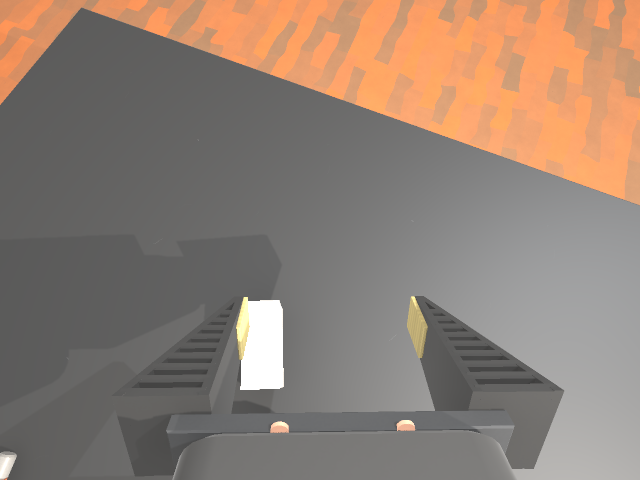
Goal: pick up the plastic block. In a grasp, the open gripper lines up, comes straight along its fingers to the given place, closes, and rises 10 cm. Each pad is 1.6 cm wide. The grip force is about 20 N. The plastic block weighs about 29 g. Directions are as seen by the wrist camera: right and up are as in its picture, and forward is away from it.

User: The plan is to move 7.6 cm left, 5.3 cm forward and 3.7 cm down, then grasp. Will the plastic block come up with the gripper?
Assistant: No

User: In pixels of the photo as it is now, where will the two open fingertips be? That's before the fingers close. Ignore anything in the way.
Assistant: (132, 360) and (254, 359)

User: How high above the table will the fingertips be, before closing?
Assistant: 2.1 cm

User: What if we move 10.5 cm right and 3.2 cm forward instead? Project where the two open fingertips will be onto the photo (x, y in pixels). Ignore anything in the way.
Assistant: (466, 300) and (598, 299)

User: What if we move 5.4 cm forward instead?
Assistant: (266, 294) and (387, 293)

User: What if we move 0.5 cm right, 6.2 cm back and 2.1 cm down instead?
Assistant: (227, 430) and (478, 427)

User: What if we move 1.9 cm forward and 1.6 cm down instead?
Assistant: (256, 338) and (399, 337)

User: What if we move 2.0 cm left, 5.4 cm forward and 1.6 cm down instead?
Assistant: (230, 322) and (351, 322)

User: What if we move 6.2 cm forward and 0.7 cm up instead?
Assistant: (268, 281) and (384, 281)

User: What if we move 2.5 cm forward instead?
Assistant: (258, 302) and (397, 302)
